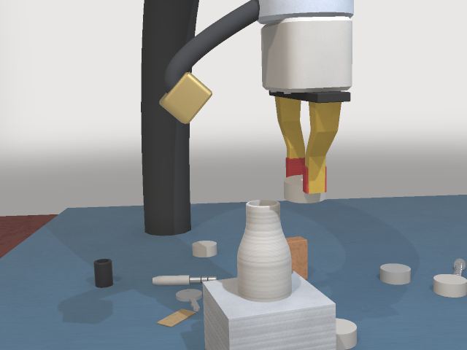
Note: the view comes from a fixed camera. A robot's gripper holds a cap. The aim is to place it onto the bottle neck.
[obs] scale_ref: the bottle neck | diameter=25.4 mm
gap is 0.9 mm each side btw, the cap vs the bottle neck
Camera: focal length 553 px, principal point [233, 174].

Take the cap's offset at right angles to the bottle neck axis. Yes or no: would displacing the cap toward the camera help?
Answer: Yes
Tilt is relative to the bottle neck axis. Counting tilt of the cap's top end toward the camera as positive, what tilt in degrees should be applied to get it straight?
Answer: -6°
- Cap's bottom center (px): [305, 197]
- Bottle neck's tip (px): [262, 203]
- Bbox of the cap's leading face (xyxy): [284, 191, 326, 203]
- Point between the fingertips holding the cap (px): [305, 186]
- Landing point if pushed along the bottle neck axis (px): [305, 199]
